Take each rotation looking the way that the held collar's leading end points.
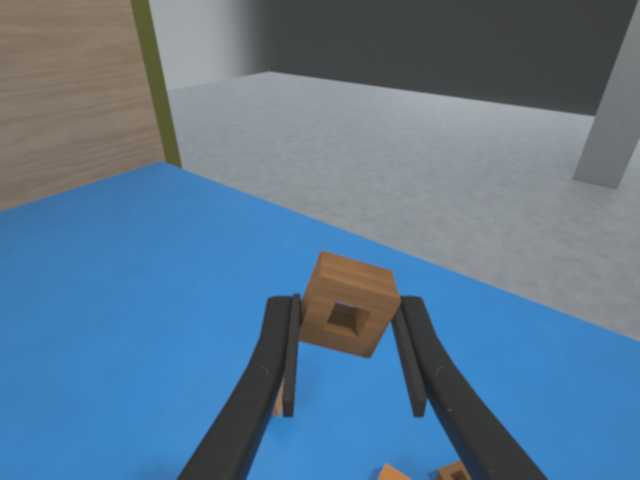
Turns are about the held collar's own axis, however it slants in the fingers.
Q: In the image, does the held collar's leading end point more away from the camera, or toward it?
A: away
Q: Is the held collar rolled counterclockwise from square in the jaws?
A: no
